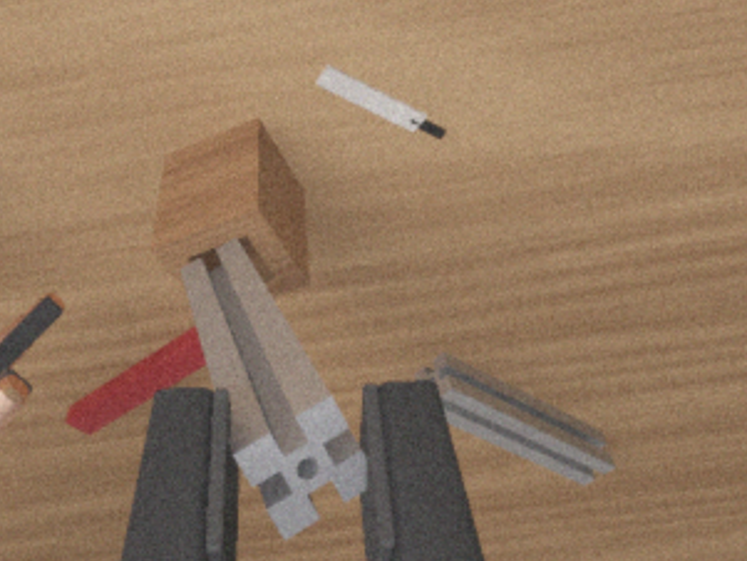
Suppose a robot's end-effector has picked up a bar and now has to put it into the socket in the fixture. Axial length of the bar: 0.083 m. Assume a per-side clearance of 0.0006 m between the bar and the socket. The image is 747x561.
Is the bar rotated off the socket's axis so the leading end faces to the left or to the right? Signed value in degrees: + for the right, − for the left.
-9.0
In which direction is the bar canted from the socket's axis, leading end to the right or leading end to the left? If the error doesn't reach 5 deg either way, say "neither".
Left
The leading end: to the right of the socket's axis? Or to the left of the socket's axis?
Left
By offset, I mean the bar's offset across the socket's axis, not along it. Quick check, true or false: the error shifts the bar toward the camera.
True
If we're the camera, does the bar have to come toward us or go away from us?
away from us
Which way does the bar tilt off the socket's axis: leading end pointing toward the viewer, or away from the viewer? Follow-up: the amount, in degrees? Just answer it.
Away, 29.4 deg
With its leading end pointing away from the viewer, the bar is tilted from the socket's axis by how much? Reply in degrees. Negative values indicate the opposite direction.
29.4
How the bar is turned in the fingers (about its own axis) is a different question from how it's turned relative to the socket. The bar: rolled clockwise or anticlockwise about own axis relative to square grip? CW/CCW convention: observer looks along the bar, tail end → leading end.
Anticlockwise
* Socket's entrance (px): (232, 268)
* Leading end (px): (223, 279)
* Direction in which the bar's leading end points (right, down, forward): [-0.21, -0.15, 0.97]
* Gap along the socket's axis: 6 mm
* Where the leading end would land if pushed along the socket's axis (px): (224, 259)
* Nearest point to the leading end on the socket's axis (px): (231, 288)
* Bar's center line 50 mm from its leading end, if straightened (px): (212, 478)
